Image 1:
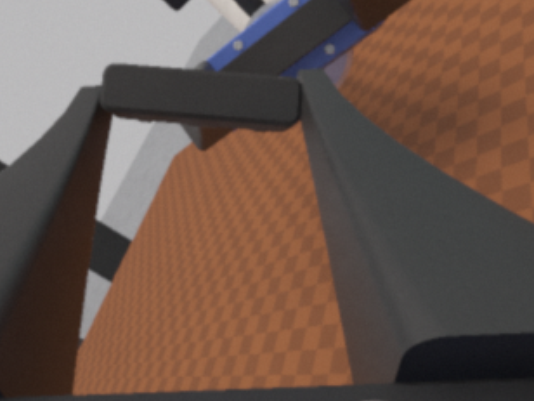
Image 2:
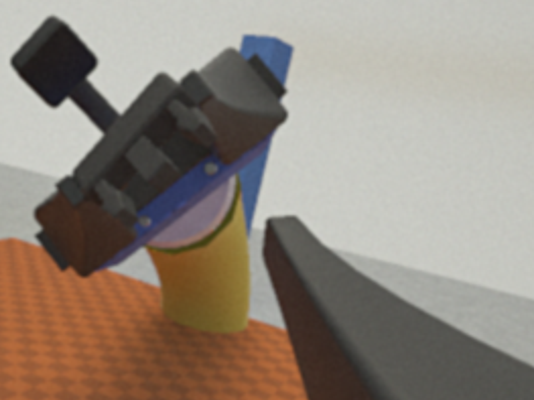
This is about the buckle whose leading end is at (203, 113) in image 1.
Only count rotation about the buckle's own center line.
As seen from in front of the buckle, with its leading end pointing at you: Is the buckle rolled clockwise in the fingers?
No

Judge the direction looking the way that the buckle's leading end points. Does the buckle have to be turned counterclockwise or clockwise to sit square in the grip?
Counterclockwise

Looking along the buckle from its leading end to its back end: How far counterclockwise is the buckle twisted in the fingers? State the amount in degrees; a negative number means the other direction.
8.6

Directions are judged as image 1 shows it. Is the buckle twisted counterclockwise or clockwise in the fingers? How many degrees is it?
8.6° clockwise

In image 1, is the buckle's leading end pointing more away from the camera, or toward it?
Away
